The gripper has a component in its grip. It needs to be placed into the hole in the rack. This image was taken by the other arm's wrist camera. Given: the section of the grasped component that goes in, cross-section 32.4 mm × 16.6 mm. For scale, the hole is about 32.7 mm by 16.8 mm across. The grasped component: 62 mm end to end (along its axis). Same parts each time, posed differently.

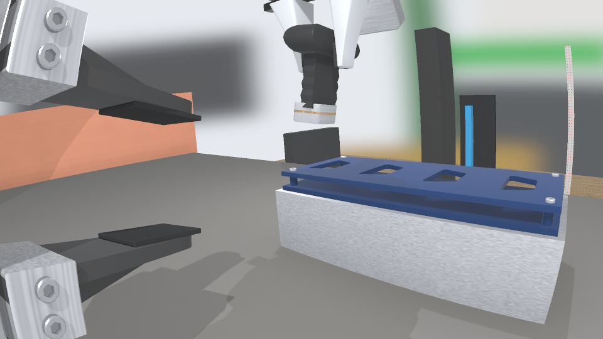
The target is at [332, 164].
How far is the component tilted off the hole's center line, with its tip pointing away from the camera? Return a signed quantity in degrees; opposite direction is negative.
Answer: 1

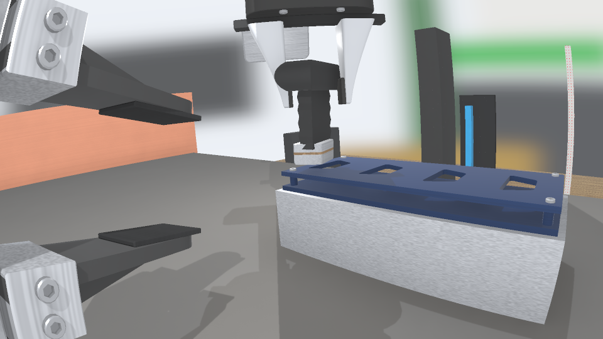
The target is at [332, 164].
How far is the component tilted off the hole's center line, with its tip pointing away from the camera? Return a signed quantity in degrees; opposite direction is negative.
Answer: 2
